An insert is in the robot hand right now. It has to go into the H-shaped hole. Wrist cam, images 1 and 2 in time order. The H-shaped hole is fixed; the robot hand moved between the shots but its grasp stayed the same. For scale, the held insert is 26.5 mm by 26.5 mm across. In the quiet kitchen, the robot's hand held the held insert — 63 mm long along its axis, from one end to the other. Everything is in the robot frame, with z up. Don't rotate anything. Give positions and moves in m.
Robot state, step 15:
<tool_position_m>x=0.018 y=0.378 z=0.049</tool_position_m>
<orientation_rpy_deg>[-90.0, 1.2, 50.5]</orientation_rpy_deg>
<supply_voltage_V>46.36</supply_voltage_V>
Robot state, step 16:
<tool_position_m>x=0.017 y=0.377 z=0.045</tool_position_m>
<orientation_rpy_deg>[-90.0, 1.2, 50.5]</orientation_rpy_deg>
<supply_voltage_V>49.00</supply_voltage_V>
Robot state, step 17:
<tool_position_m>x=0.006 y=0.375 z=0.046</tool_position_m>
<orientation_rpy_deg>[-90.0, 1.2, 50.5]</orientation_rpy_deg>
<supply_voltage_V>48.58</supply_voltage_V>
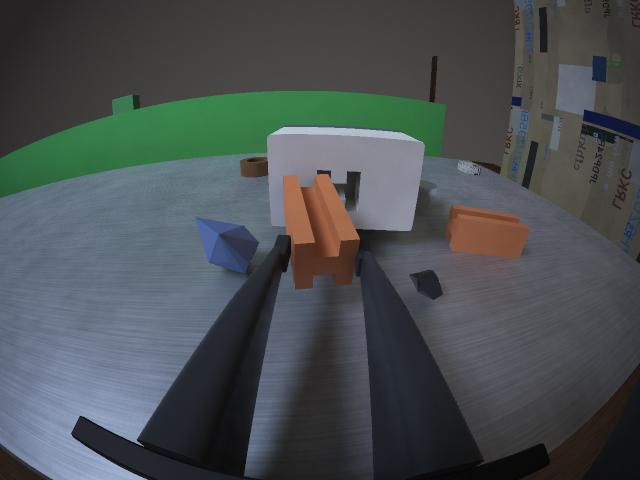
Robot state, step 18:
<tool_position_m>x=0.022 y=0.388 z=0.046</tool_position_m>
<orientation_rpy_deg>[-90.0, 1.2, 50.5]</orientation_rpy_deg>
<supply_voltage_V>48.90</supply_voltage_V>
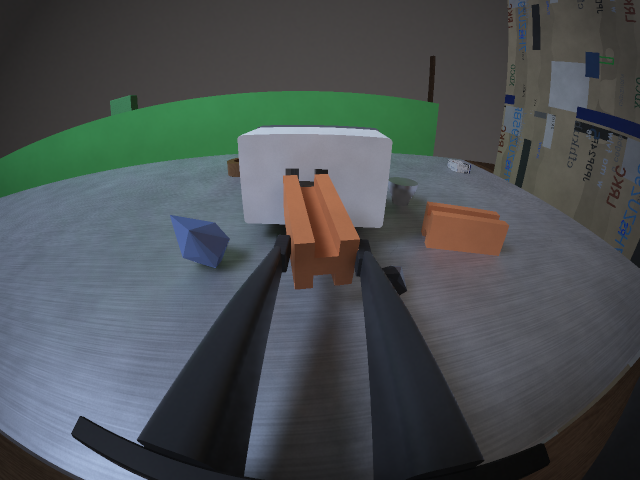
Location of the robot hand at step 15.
x=0.018 y=0.378 z=0.049
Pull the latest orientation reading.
[-90.0, 1.2, 50.5]
